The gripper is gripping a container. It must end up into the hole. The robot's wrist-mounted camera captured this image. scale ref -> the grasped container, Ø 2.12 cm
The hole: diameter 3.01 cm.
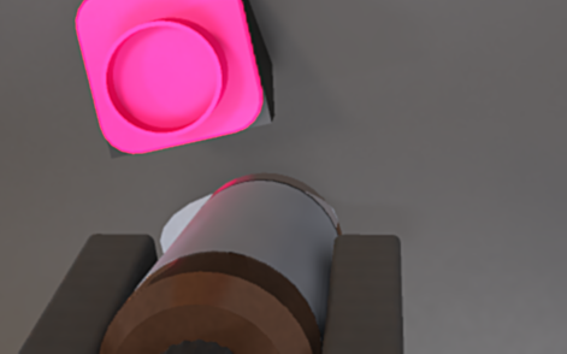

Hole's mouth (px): [161, 79]
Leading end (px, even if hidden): [270, 240]
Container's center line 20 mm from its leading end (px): [229, 328]
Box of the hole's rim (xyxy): [106, 26, 216, 132]
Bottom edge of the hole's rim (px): [162, 133]
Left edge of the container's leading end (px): [210, 240]
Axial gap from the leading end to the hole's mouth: 84.0 mm
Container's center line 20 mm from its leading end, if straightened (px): [248, 327]
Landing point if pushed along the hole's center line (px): [306, 100]

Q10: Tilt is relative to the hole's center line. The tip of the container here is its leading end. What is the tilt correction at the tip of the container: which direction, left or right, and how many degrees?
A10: Left, 6°

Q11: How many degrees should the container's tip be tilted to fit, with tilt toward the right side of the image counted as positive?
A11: -6°

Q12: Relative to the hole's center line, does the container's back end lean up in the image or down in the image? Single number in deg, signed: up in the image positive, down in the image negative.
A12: 0

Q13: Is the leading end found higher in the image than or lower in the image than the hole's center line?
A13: Lower

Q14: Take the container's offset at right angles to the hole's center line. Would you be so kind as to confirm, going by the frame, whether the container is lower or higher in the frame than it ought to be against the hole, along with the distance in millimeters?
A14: Lower, 6.3 mm
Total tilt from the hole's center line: 6°
